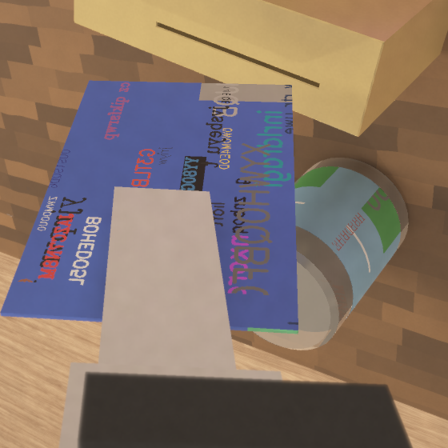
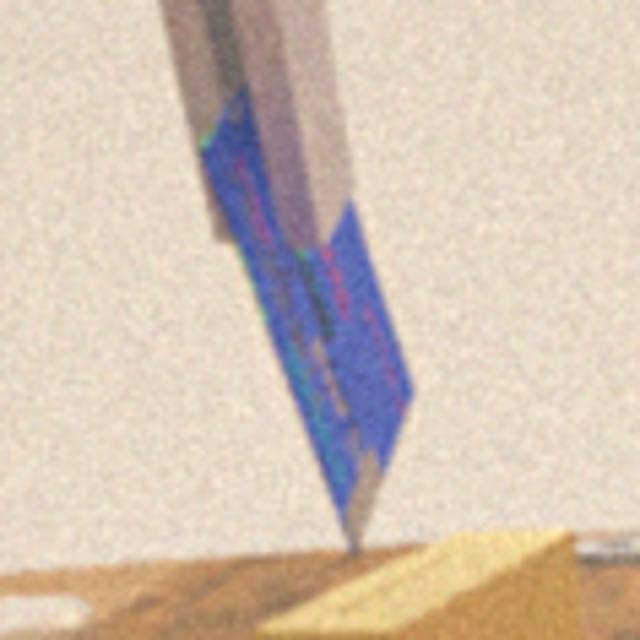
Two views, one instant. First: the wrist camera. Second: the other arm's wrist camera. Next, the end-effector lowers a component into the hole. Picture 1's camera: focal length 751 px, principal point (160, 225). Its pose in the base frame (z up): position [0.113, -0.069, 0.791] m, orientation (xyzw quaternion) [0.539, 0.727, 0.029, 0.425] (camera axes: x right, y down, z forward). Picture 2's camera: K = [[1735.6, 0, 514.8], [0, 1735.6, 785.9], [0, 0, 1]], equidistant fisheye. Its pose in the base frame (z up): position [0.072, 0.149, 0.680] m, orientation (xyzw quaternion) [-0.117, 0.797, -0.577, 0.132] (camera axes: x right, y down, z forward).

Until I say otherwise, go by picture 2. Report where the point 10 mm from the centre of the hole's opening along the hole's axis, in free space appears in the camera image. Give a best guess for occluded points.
(392, 532)
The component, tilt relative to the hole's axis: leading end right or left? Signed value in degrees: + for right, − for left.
11.9
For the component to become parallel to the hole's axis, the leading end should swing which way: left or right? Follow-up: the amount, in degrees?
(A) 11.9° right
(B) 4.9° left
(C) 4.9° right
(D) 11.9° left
D
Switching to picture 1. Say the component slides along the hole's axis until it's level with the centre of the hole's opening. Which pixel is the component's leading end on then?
(233, 53)
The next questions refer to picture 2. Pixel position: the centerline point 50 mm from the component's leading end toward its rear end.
(310, 253)
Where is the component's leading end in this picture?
(386, 470)
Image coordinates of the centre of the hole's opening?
(396, 582)
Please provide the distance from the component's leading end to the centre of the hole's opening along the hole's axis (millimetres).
23 mm
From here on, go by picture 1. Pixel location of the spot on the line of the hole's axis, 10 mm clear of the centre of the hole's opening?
(214, 66)
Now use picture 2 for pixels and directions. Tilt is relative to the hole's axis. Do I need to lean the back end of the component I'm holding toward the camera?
No.
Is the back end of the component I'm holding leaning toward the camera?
Yes.
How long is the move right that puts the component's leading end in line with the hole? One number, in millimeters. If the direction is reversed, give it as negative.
0
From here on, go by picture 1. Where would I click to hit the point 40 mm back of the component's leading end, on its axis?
(172, 172)
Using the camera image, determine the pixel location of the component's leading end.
(188, 83)
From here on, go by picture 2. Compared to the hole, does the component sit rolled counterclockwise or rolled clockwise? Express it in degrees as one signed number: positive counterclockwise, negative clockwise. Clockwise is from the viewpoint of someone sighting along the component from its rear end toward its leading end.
5.8
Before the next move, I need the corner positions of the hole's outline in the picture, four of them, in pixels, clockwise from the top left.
(337, 610), (443, 557), (448, 557), (343, 610)
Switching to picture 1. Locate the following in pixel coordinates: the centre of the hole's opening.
(233, 53)
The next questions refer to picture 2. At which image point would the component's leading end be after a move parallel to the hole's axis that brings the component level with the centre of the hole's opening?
(396, 582)
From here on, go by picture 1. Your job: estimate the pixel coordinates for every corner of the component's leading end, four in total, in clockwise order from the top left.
(94, 80), (286, 84), (286, 87), (94, 83)
